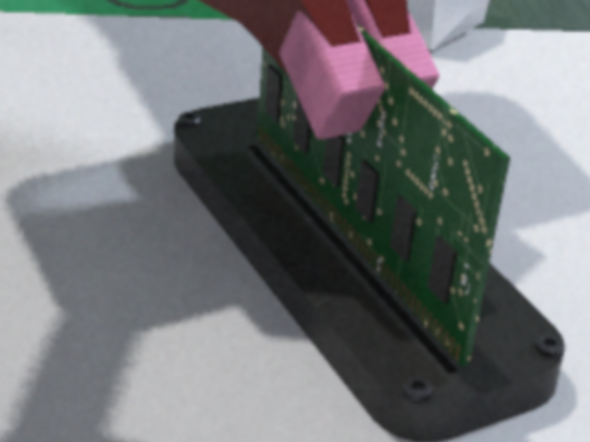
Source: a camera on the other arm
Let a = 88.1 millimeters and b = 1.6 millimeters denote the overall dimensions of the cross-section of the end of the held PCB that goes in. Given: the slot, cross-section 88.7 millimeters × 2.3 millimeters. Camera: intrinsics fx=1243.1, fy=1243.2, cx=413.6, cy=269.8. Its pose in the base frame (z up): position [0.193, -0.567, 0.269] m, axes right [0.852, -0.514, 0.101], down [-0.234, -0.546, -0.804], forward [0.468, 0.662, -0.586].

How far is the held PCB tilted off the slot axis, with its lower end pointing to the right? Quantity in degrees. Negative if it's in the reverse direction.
-2
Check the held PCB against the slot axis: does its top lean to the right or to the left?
Right
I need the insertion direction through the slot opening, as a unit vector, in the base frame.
[0.00, 0.00, -1.00]
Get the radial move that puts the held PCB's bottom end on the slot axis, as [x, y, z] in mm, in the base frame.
[-0.8, 2.3, 0.0]
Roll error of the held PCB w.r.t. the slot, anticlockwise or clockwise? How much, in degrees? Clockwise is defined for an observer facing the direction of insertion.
0°
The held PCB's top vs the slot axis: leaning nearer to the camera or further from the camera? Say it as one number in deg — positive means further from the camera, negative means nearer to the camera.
1
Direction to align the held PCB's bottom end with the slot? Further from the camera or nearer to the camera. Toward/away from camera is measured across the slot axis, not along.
Further
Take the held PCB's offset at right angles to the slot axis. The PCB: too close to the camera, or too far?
Too close
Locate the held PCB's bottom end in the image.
(350, 239)
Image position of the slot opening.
(341, 246)
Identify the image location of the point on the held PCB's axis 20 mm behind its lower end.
(360, 156)
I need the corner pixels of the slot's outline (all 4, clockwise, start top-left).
(249, 149), (258, 147), (454, 366), (444, 369)
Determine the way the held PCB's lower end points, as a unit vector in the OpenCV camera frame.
[-0.13, 0.81, 0.58]
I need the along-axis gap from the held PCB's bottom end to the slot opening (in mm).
3.1
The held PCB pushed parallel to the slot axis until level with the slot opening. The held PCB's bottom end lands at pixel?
(349, 251)
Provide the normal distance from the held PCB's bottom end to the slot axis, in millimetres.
2.4
